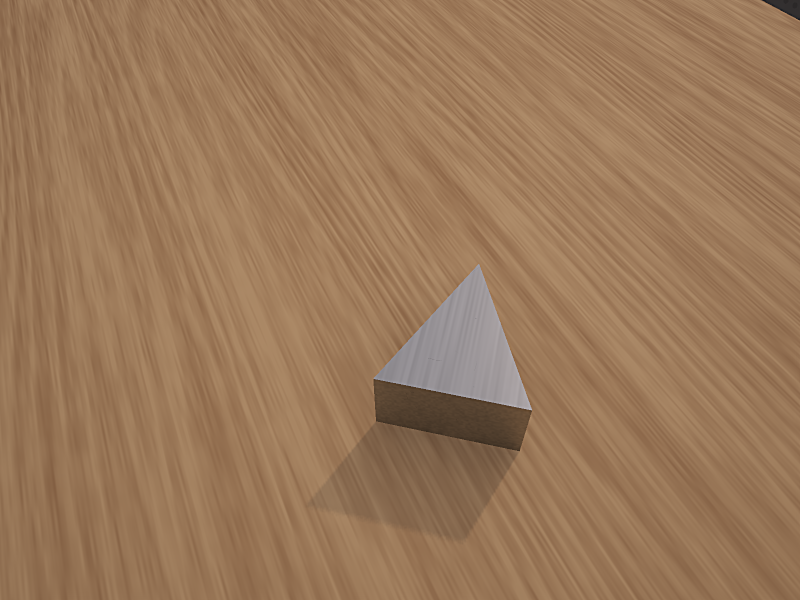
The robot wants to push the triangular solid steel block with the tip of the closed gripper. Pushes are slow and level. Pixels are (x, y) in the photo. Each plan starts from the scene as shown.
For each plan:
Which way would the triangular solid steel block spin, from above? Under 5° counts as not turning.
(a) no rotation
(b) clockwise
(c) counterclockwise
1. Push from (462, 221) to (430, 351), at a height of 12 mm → a
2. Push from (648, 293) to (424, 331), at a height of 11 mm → c
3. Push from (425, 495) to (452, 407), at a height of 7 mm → a
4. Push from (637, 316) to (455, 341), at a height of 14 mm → c
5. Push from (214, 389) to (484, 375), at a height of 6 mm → c
